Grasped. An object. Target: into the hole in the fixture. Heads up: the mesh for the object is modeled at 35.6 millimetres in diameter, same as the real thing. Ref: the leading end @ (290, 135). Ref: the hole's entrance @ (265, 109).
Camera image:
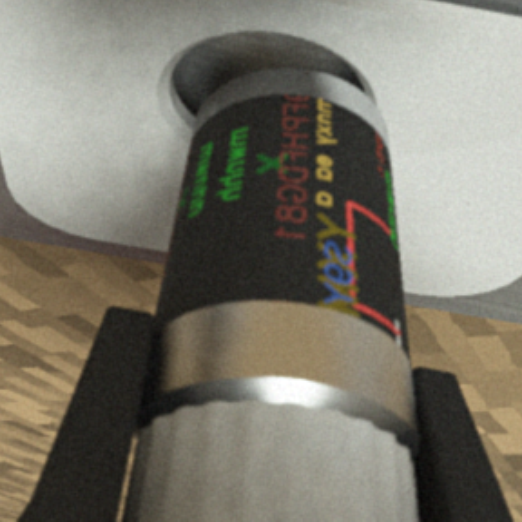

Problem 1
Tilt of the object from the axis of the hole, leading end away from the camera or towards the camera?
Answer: Away

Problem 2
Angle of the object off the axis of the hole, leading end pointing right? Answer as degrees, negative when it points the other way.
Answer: -2

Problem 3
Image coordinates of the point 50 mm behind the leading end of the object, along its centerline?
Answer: (275, 409)

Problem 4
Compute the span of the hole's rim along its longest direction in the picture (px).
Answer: 200 px

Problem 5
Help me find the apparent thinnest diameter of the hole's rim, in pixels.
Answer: 125 px

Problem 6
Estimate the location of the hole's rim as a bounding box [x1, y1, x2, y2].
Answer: [167, 39, 365, 166]

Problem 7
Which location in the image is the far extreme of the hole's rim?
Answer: (260, 165)

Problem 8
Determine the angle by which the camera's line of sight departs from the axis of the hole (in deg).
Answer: 52°

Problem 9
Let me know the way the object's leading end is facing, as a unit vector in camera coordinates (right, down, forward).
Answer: [0.07, -0.66, 0.75]

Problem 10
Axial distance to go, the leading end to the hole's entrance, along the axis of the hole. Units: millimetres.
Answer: 4.3 mm

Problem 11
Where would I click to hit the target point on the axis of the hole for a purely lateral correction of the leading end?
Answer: (263, 128)
